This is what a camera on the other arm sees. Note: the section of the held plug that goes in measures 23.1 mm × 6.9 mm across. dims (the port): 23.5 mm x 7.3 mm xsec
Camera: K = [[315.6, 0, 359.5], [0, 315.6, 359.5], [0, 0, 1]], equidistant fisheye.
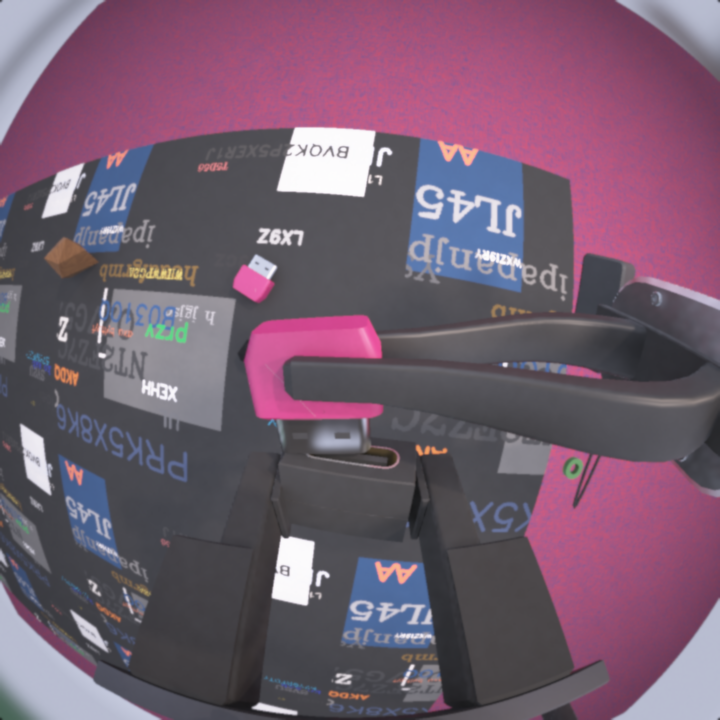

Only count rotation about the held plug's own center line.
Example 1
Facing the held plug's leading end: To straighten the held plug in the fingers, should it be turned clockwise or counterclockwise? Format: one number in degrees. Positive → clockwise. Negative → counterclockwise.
0
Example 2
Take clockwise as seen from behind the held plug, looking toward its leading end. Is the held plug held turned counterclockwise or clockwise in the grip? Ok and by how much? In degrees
0°
